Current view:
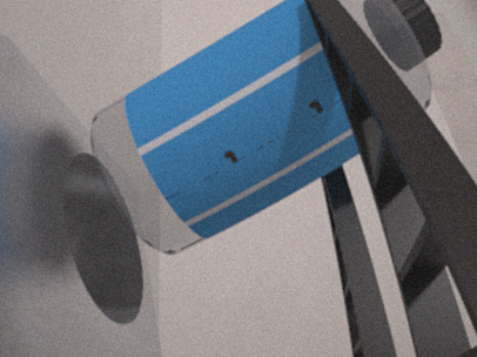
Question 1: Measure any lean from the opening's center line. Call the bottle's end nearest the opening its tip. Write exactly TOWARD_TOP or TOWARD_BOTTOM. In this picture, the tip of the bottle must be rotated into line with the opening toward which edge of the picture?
TOWARD_TOP
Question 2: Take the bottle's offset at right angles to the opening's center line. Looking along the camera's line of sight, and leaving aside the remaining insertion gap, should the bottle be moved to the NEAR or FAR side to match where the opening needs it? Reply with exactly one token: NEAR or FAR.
NEAR
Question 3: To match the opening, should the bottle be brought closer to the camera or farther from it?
Closer
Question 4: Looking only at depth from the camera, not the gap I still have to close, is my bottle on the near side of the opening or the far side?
It's on the far side.
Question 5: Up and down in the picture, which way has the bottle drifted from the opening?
Up
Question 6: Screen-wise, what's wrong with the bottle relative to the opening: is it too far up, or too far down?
It's too far up on the screen.
